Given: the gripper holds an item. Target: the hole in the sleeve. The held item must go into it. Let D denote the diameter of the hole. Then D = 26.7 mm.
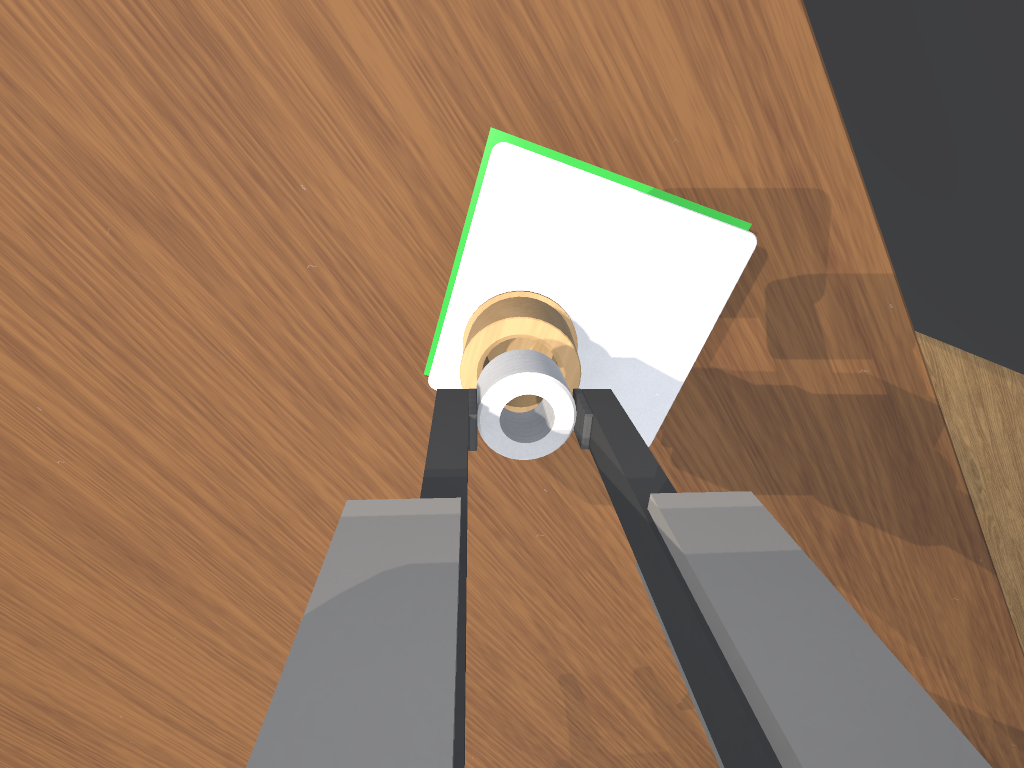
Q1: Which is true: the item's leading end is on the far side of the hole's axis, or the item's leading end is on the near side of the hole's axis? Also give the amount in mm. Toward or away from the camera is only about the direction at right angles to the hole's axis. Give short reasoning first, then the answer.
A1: Leading end at (520, 390), hole at (520, 375)
Gap along the axis ≈ 25.5 mm
Pushed straight in, it lands at (520, 357)
Its miss has a component of 17.8 px to the near side
Scale that way ≈ 2.67 px/mm
Offset = 17.8 / 2.67 = 6.7 mm
=> Near side, 6.7 mm
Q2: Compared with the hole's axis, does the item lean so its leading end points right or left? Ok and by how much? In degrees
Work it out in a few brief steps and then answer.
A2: Leading end at (520, 390)
10 mm back along its center line: (524, 407)
If it were straight, that would be at (521, 407)
The difference has a component of 3.4 px right
At about 3.7 px/mm, that's 3.4 / 3.7 = 0.9 mm
Its rear end leans asin(0.9 / 10) = 5° that way, so its leading end points left
=> Left, 5 degrees
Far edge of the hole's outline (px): (520, 409)
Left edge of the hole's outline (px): (482, 376)
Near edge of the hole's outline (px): (519, 339)
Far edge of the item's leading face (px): (521, 429)
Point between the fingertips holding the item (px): (524, 404)
